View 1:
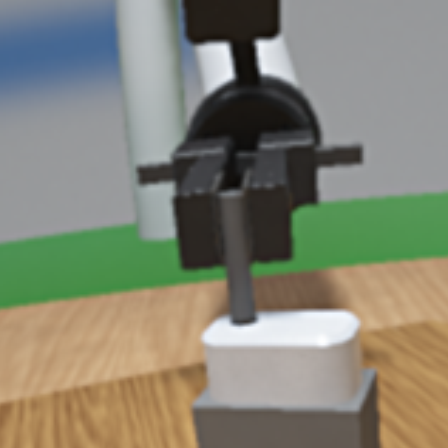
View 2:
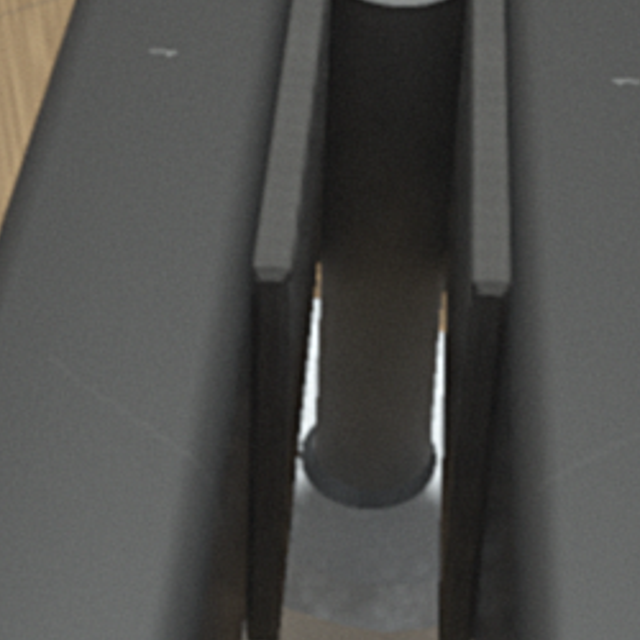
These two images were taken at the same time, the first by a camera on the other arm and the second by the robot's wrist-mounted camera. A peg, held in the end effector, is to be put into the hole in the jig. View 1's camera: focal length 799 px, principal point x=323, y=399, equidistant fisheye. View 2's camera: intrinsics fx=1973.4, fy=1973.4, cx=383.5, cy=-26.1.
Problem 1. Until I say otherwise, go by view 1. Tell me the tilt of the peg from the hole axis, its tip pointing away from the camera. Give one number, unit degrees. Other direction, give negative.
0
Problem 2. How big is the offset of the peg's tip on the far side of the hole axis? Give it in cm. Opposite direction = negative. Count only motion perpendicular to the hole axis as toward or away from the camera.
0.0
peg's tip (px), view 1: x=243, y=317
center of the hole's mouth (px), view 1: x=244, y=321
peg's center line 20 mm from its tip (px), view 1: x=236, y=252
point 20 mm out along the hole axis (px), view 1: x=237, y=257
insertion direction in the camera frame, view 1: [0.07, 0.91, 0.40]
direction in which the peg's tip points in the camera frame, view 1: [0.07, 0.92, 0.39]
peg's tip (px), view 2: x=372, y=445
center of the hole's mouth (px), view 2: x=368, y=455
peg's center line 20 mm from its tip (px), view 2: x=385, y=211
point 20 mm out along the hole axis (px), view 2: x=383, y=223
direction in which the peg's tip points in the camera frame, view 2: [-0.04, 0.83, 0.56]
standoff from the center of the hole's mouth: 0.1 cm
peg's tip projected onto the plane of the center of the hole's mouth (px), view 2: x=371, y=460
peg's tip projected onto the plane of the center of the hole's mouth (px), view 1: x=243, y=321
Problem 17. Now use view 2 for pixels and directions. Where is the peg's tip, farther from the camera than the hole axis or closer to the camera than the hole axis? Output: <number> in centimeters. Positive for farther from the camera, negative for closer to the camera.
0.0
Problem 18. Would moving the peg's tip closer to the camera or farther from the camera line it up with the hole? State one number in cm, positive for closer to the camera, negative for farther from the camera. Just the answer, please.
0.0
